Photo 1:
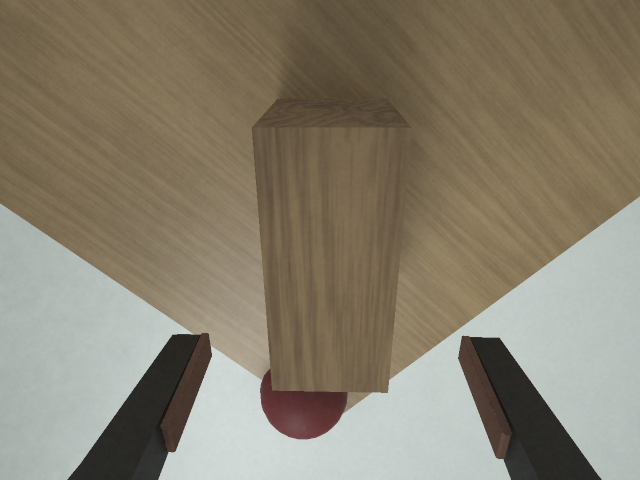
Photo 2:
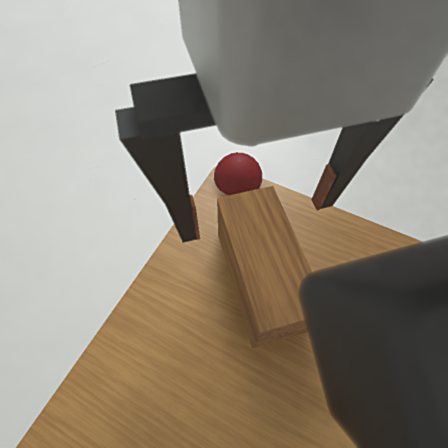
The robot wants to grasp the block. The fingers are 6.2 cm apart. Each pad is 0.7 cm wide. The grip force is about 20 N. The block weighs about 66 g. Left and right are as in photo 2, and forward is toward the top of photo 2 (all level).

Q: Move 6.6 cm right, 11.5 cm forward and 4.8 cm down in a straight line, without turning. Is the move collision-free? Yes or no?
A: No
